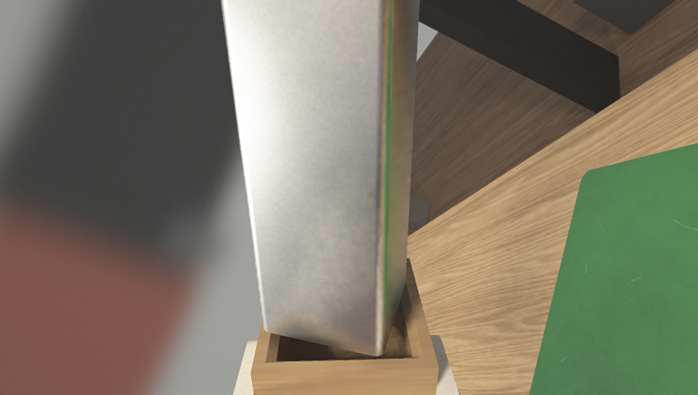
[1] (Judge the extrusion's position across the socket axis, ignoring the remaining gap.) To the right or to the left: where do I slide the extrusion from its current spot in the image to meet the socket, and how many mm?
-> To the right, 1.0 mm
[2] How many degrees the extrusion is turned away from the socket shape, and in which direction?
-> 19° clockwise
